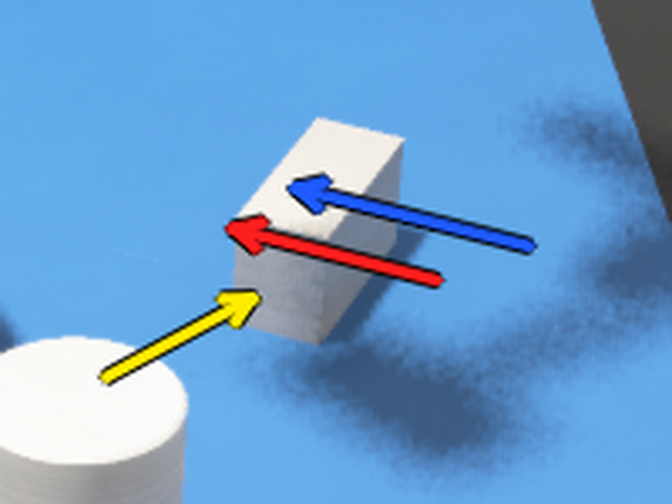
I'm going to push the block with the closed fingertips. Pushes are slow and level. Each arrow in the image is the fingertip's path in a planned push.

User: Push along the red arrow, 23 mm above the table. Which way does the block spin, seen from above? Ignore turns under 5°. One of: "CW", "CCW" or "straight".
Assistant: CW
